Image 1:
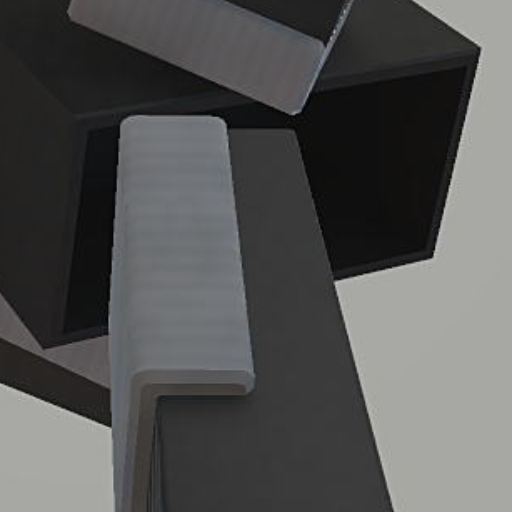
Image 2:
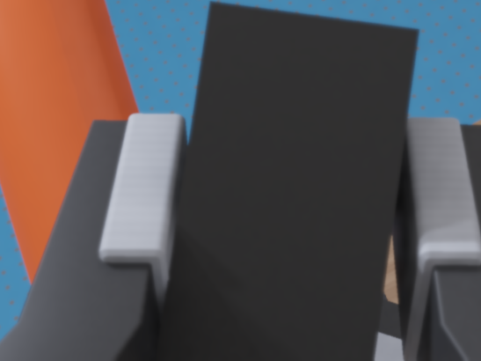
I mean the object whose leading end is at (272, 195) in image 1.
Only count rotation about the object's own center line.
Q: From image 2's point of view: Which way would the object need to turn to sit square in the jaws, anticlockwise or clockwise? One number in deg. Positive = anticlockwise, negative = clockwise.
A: 7
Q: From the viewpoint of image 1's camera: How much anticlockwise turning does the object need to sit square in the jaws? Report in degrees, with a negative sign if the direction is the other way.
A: -7
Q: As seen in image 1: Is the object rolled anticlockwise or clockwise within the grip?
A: Anticlockwise
